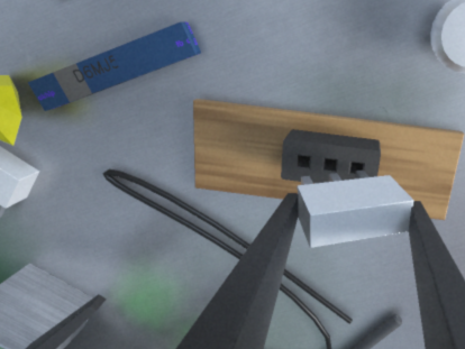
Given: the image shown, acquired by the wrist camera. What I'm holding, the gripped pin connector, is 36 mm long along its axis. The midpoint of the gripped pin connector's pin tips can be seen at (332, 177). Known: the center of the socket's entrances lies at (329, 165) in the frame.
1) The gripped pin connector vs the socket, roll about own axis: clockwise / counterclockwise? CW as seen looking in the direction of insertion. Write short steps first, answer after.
Across its leading end, its midline runs from (300, 180) to (363, 173)
Matched to the socket, that would run from (300, 178) to (362, 176)
So it's rolled about 4° counterclockwise
Answer: counterclockwise
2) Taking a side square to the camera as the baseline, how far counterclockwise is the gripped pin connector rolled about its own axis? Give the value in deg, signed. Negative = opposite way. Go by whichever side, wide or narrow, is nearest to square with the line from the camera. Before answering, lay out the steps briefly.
Across its leading end, its midline runs from (300, 180) to (363, 173)
Square to the camera, that would run from (305, 195) to (359, 159)
So it's rolled about 31° clockwise
Answer: -31
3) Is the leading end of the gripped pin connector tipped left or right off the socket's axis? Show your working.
Leading end at (332, 177)
30 mm back along its center line: (356, 214)
If it were straight, that would be at (325, 210)
The difference has a component of 32.2 px right
At about 2.84 px/mm, that's 32.2 / 2.84 = 11.3 mm
Its tail end leans asin(11.3 / 30) = 22° that way, so its leading end points left
Answer: left
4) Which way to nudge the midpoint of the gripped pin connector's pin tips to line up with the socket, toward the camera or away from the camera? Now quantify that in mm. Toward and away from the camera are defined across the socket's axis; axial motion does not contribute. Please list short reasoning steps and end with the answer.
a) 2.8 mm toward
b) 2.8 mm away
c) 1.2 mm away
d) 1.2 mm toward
Leading end at (332, 177), socket at (329, 165)
Gap along the axis ≈ 9.2 mm
Pushed straight in, it lands at (334, 169)
Its miss has a component of 2.4 px away from the camera
Scale that way ≈ 2.08 px/mm
Offset = 2.4 / 2.08 = 1.2 mm
Answer: d
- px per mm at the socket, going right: 2.2
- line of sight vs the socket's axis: 22 deg
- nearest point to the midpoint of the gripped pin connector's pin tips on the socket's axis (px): (327, 173)
